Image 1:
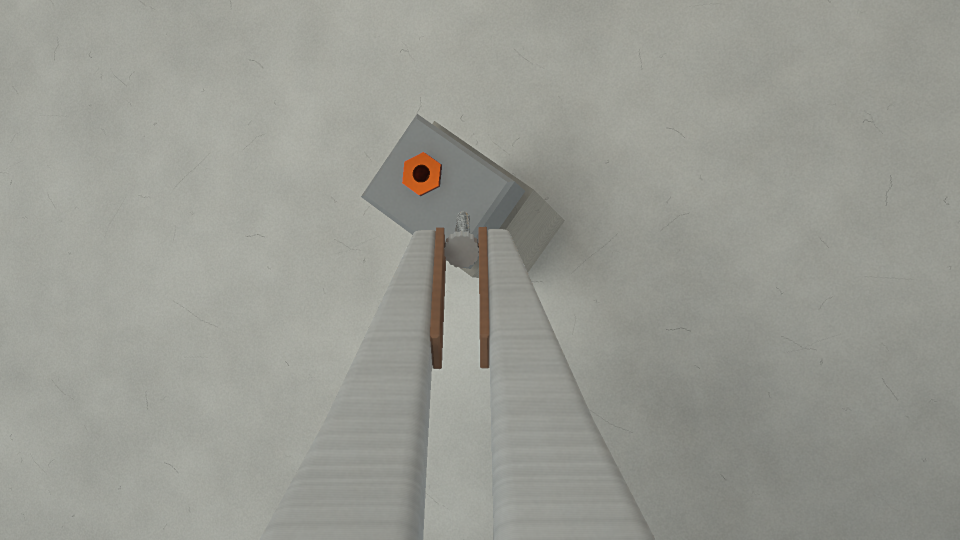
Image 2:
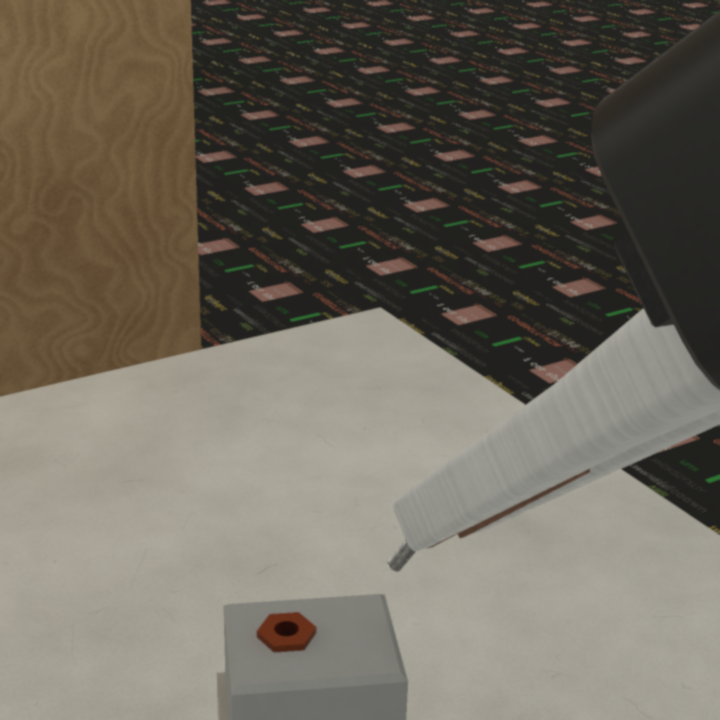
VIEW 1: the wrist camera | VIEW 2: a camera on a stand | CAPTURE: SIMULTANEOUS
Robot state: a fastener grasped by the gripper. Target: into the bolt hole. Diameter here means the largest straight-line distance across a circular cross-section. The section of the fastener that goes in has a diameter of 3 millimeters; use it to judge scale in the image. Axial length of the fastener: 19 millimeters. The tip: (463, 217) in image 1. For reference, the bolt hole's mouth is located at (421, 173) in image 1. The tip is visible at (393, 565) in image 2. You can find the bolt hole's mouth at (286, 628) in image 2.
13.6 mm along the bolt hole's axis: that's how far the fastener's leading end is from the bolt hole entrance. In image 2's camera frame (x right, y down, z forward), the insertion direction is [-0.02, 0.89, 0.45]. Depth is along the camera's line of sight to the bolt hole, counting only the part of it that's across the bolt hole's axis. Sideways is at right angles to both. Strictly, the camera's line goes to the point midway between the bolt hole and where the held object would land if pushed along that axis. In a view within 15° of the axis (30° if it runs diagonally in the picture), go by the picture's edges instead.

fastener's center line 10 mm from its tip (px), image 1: (462, 235)
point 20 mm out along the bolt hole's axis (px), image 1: (394, 158)
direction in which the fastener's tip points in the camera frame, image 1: [0.00, -0.43, 0.90]
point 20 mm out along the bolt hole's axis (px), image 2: (286, 534)
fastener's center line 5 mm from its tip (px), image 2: (408, 548)
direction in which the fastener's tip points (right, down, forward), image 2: [-0.49, 0.67, 0.56]
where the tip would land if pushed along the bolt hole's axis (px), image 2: (390, 628)
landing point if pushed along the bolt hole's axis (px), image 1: (476, 223)

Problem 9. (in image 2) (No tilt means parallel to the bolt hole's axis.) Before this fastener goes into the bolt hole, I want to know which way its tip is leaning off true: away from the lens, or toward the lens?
Away from the lens

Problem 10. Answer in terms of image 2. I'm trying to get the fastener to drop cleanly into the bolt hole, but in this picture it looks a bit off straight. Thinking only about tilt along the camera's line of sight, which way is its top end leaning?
Toward the camera

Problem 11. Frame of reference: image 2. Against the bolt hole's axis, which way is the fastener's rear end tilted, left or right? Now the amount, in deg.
28 deg right

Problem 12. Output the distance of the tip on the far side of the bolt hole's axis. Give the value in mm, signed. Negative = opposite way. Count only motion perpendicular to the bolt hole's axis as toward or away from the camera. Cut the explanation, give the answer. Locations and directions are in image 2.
1

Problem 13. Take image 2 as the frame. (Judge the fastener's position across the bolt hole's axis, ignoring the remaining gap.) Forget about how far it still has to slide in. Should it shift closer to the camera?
Yes

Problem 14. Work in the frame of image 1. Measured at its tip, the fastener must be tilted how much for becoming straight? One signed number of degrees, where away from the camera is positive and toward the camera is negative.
-24°

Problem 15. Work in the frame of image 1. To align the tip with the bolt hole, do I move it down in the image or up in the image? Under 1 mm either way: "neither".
up
